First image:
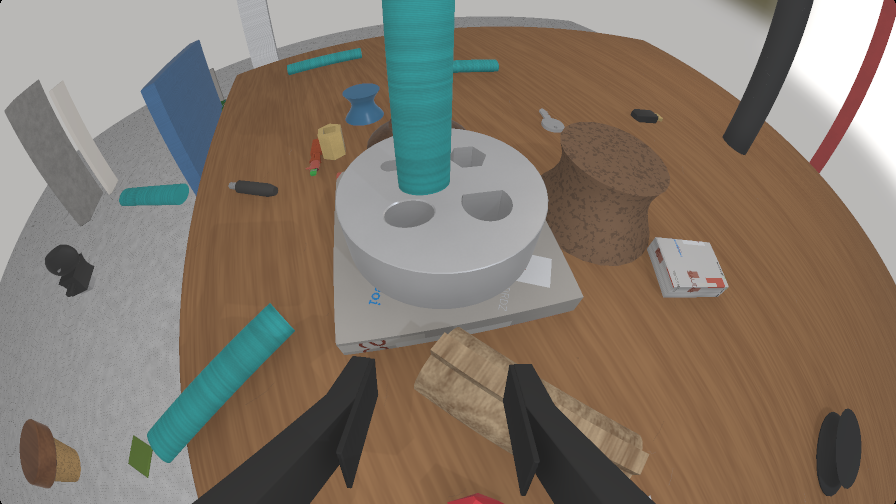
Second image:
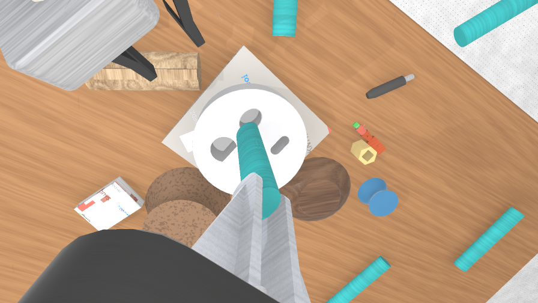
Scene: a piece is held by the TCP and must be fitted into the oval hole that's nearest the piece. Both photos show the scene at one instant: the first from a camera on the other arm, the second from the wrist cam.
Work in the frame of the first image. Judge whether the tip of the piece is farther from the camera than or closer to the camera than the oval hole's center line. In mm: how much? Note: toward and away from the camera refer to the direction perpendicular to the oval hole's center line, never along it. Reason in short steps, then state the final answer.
The first image: tip at [424, 182], oval hole at [409, 212]
The second image: tip at [247, 133], oval hole at [250, 120]
Let g be the gap along the axis, d the offset away from the first image's camera, and s the offset to the right in the first image
s ≈ 7.3 mm
In the first image it looks 11.7 mm out along the axis: 0.7 g + 0.72 d - 0.03 s = 11.7
In the second image it looks 9.6 mm out along the axis: 0.28 g + 0.83 d + 0.48 s = 9.6
Solving: g = 14.5 mm, d = 2.5 mm
=> 2.5 mm farther

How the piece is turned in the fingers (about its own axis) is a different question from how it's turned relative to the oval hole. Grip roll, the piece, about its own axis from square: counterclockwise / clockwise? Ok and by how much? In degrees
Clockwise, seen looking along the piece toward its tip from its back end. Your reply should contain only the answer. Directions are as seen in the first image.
1° counterclockwise

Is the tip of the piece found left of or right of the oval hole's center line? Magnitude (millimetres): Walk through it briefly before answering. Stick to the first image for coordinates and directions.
Tip at [424, 182], oval hole at [409, 212]
Gap along the axis ≈ 14.6 mm
Pushed straight in, it lands at [425, 207]
Its miss has a component of 16.5 px right
Scale that way ≈ 2.26 px/mm
Offset = 16.5 / 2.26 = 7.3 mm
=> 7.3 mm right

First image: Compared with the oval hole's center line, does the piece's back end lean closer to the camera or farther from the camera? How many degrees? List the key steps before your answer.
If it were straight, the piece would be seen about 49° from end-on
It's seen about 51° from end-on
Its back end leans 51 - 49 = 2° farther from the camera, so its tip points closer to the camera
=> 2° farther
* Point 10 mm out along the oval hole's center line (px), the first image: [407, 196]
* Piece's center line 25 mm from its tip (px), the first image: [422, 130]
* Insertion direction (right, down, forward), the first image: [-0.02, 0.60, 0.80]
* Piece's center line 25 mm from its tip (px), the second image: [249, 144]
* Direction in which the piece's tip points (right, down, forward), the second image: [-0.14, -0.39, 0.91]
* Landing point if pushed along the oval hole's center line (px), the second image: [246, 127]

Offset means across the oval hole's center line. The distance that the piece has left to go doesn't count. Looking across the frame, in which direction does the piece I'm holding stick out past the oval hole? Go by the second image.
To the left.

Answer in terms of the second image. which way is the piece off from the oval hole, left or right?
left

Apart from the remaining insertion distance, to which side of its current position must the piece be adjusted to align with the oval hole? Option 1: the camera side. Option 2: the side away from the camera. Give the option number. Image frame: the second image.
1

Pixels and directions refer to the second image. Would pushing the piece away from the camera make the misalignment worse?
Yes
